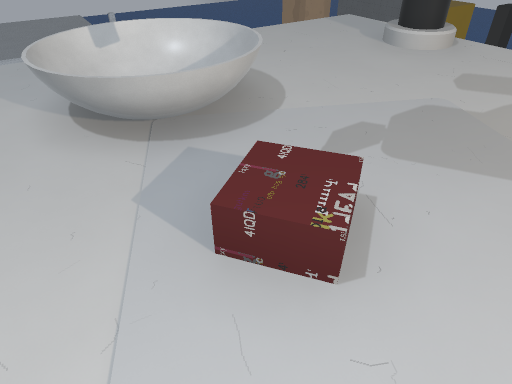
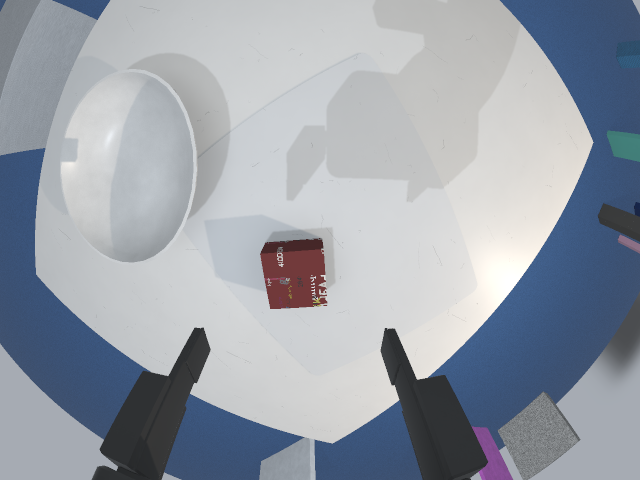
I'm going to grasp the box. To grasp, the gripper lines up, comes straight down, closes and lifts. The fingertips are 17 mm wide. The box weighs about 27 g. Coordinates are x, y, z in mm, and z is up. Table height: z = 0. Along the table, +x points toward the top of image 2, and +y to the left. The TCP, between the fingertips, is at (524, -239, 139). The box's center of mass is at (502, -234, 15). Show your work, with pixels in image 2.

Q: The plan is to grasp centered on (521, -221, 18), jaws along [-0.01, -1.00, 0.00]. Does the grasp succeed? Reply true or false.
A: Open fingertips: (234, 257) and (332, 257)
Their height above the table: 18 mm
Way in: clear.
The fingers overlap it by 12 mm from their tips.
Width at the pads: 59 mm
Once gripped, the pads press on it head-on.
Weight: about 27 g
Center of mass: (295, 274), 19 mm horizontally from the middle of where it's gripped
The pads can hold that.
Answer: true
